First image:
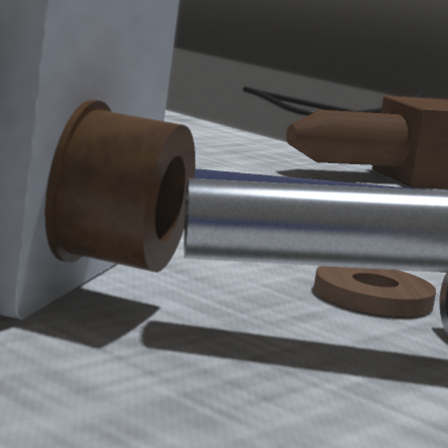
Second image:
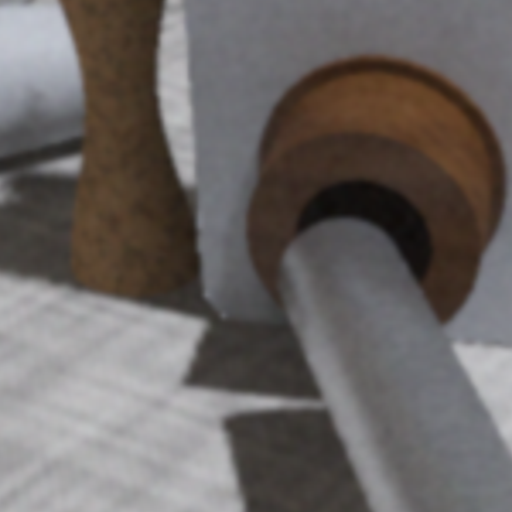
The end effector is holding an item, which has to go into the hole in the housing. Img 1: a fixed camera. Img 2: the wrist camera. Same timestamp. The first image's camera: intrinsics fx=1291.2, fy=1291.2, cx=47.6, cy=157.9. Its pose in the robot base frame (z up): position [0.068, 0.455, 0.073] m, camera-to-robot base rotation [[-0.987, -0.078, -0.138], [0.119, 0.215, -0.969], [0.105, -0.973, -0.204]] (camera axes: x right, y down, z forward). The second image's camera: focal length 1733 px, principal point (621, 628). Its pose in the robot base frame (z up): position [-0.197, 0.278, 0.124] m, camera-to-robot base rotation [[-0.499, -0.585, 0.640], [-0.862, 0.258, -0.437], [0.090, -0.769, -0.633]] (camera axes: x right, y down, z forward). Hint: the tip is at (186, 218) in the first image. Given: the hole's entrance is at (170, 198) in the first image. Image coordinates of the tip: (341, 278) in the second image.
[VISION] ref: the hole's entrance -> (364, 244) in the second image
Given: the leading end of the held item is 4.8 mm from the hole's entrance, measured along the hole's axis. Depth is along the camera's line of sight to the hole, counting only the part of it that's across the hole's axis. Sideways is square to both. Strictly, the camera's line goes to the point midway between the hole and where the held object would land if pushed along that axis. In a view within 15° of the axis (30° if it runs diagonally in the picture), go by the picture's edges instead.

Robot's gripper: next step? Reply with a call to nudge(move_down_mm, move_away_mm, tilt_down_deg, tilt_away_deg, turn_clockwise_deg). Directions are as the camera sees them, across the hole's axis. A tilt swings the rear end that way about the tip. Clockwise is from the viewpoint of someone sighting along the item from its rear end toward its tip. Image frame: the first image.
nudge(-3.4, 1.7, 9, -19, 0)
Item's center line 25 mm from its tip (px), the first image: (305, 224)
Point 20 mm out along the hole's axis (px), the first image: (260, 217)
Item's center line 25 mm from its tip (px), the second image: (382, 361)
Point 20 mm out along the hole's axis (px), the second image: (343, 316)
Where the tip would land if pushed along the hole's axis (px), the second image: (346, 261)
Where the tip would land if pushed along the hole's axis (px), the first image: (165, 214)
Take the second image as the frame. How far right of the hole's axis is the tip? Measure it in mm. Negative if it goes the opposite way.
-1.6
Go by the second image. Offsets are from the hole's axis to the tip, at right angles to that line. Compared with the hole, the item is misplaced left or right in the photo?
Left
